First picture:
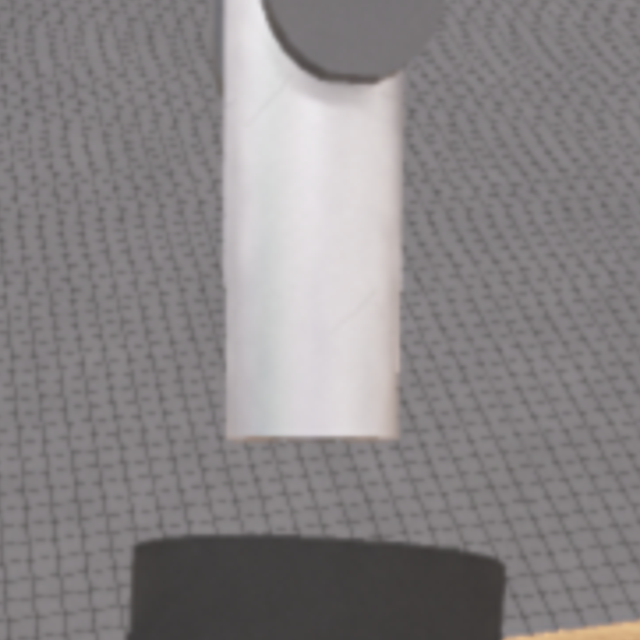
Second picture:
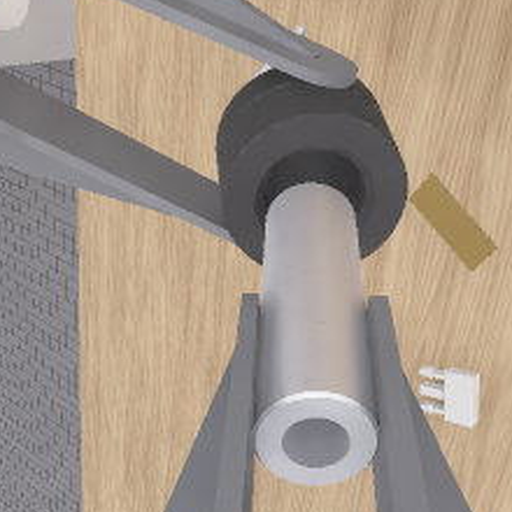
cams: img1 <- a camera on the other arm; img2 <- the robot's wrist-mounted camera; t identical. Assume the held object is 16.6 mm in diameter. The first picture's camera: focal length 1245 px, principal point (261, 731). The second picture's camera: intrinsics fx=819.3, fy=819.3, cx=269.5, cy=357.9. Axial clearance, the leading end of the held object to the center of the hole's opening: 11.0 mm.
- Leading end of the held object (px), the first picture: (311, 439)
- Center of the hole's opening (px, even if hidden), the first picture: (318, 556)
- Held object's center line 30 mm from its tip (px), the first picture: (314, 107)
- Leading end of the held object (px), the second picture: (310, 224)
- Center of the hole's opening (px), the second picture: (315, 201)
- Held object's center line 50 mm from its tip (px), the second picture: (315, 401)
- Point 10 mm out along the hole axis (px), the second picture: (323, 230)
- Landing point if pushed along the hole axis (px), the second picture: (303, 192)
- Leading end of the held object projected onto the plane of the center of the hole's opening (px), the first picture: (305, 552)
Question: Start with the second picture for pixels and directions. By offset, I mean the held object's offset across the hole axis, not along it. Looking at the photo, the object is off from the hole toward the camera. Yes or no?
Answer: Yes
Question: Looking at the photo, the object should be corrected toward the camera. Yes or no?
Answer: No
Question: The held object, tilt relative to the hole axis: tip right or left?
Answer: Right
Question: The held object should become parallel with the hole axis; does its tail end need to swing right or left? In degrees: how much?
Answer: Right, 6 deg
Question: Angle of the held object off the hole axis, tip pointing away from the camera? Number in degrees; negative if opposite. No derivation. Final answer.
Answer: 7
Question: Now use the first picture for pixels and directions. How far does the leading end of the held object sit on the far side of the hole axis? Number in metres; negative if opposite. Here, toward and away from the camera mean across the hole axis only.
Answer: -0.0031
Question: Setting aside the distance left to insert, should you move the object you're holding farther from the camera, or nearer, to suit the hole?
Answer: Farther
